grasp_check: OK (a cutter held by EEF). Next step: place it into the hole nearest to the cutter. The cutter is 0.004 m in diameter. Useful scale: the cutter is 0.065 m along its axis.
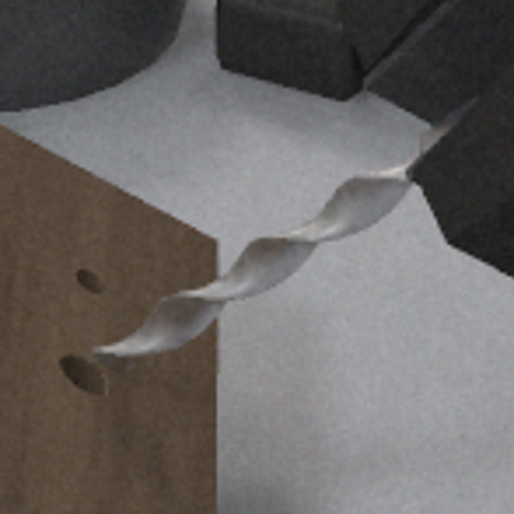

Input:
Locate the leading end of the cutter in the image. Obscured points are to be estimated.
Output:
(110, 361)

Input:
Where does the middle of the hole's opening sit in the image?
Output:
(84, 374)

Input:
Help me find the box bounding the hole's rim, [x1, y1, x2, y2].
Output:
[61, 355, 107, 393]

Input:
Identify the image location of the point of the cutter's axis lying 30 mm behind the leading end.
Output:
(379, 190)

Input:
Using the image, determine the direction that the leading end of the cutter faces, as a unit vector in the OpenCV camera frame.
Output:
[-0.70, 0.47, 0.53]

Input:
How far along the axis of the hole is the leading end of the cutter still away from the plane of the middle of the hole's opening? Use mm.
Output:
1.9 mm

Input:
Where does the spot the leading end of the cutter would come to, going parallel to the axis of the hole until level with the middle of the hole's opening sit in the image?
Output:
(98, 378)

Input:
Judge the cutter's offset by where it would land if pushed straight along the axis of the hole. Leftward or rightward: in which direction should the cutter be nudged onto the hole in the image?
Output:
Leftward

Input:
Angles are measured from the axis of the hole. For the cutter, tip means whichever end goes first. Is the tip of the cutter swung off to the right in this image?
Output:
No.

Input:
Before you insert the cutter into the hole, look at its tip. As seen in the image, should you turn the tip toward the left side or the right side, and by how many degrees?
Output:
The right side, 17 degrees

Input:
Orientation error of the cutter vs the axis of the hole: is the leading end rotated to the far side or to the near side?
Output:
Far side

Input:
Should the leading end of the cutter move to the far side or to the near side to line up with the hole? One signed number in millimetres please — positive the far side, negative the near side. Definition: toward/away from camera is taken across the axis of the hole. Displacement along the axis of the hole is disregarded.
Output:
-0.8
